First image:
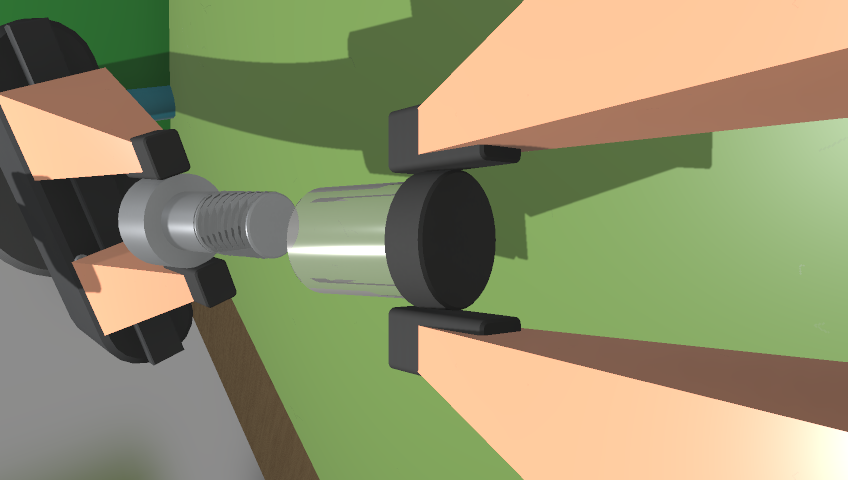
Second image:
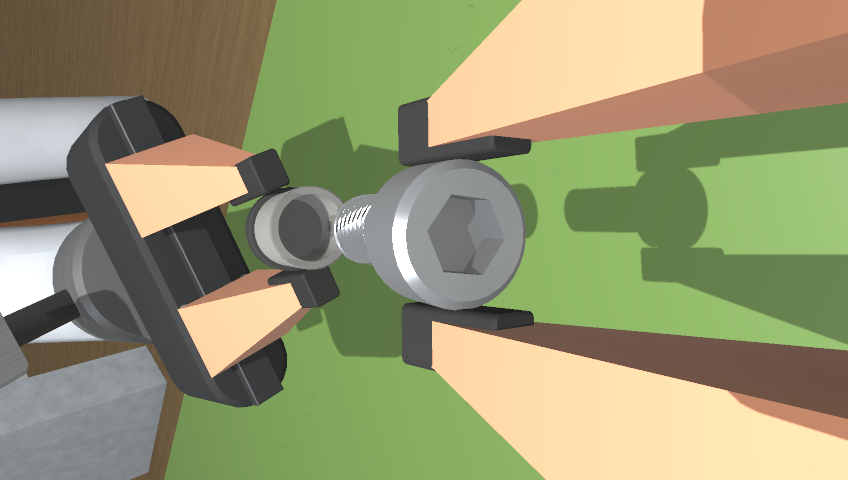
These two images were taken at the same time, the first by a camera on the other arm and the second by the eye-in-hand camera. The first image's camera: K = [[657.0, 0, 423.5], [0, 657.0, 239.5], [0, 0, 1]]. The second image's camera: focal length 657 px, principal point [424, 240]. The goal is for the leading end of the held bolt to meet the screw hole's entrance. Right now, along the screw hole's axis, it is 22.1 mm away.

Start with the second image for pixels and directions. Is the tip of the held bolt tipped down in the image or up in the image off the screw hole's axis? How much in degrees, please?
Up, 2 degrees
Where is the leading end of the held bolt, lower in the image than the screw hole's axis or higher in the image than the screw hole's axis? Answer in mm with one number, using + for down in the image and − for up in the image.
0.6
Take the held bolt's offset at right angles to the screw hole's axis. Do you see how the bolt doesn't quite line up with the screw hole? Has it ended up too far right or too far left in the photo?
It's ended up too far right.
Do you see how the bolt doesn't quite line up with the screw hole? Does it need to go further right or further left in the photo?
It needs to go further left.
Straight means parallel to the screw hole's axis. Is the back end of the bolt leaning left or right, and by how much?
Right, 2°
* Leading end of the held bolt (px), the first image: [275, 225]
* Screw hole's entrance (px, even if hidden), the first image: [325, 240]
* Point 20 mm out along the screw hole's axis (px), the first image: [260, 240]
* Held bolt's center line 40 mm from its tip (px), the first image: [176, 220]
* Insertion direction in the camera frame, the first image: [0.81, 0.00, -0.59]
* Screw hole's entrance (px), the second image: [312, 227]
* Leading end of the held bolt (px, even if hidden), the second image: [365, 228]
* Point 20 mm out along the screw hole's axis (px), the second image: [332, 226]
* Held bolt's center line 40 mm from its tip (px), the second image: [444, 233]
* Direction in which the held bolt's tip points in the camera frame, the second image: [-0.42, -0.04, 0.91]
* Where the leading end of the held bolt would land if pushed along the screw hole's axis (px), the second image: [339, 230]
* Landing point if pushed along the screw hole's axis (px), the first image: [346, 223]
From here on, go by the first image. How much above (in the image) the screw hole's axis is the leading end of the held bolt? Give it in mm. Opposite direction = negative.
3.4
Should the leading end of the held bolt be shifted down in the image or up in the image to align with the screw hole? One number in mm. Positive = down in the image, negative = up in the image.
3.4
